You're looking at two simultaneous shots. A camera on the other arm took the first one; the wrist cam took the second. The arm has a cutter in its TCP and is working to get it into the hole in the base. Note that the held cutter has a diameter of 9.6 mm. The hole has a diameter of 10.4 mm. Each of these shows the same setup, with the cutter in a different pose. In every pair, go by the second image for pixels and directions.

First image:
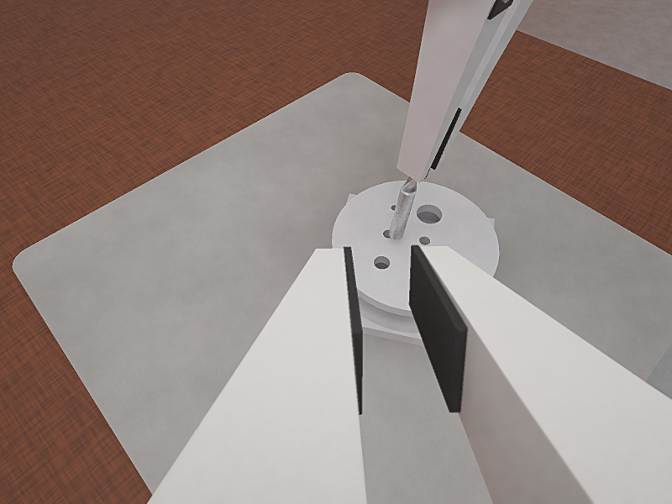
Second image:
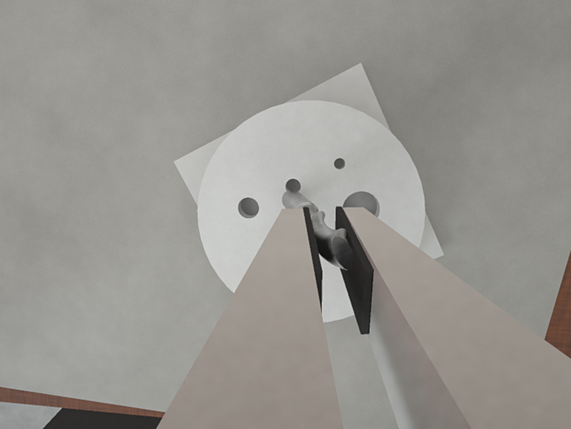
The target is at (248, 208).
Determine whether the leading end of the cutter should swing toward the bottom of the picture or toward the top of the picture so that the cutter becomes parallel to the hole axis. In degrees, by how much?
0°

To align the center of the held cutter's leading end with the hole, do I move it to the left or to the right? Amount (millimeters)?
Left, 21 mm

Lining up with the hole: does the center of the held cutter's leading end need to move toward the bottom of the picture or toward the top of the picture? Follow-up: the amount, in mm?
Down, 5 mm

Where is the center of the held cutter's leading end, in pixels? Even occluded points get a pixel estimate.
(291, 199)

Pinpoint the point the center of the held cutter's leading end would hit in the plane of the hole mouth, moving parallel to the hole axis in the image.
(292, 198)

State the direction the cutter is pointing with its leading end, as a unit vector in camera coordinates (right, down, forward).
[-0.13, -0.20, 0.97]

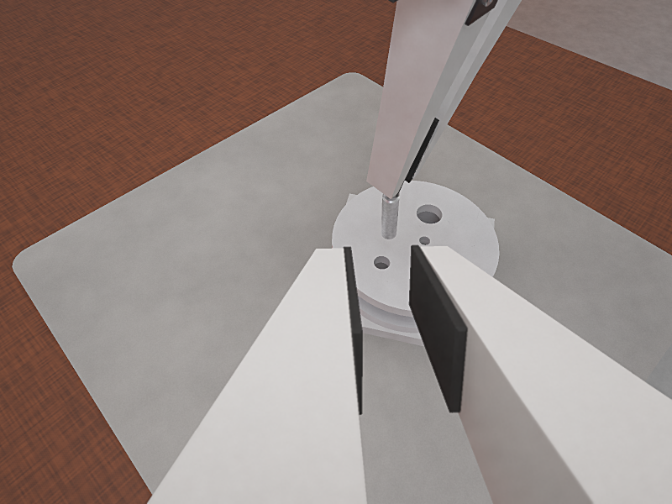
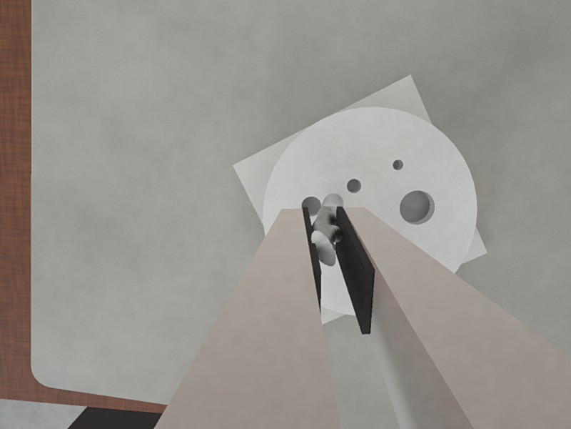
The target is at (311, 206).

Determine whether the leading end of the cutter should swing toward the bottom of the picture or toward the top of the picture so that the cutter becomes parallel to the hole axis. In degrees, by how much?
Down, 1°

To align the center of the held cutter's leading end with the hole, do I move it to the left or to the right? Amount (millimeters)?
Left, 10 mm

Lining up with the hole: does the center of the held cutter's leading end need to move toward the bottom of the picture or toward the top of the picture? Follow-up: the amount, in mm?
Down, 4 mm

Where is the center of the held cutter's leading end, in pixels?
(333, 203)

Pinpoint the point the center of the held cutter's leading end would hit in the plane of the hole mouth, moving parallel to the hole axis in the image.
(330, 199)

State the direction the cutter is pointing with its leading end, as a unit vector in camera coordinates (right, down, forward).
[0.16, -0.16, 0.97]
